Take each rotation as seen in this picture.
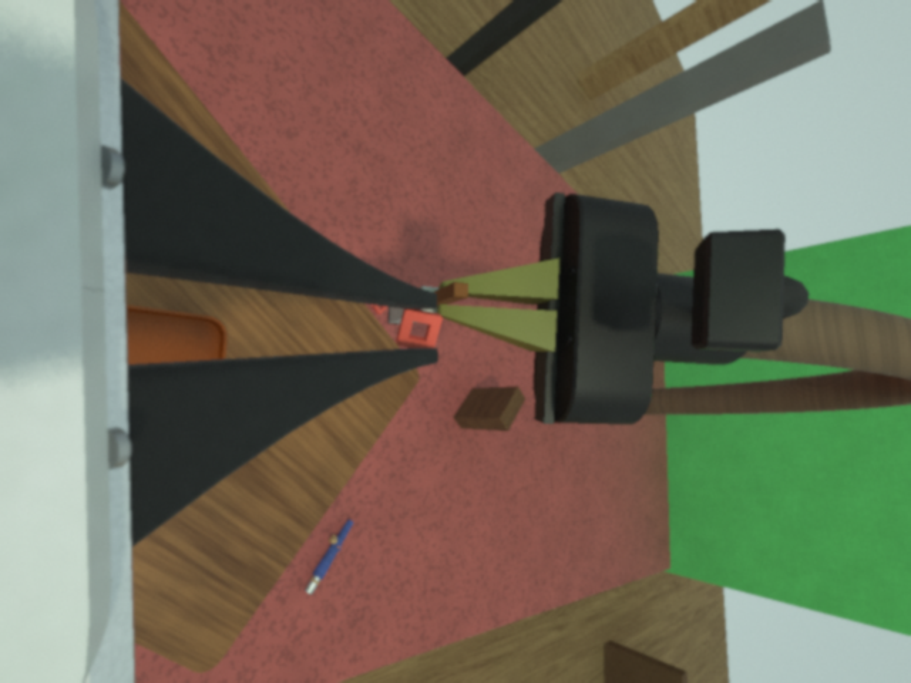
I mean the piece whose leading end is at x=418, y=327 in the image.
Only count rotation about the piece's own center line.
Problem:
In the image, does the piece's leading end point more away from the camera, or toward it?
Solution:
away

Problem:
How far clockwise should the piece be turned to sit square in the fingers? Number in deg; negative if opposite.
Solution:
-12
